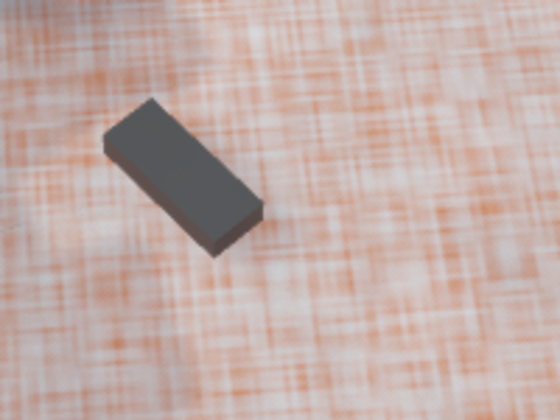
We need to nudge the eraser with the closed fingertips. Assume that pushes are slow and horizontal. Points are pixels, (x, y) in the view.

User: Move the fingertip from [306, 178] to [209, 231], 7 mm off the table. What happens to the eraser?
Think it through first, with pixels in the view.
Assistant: In the view, it goes mostly left.
The center of mass is at [182, 177].
The push's line passes below the center of mass.
Pushing left, below the center of mass, turns it clockwise.
Answer: It slides, and turns clockwise by about 40° (seen from above).
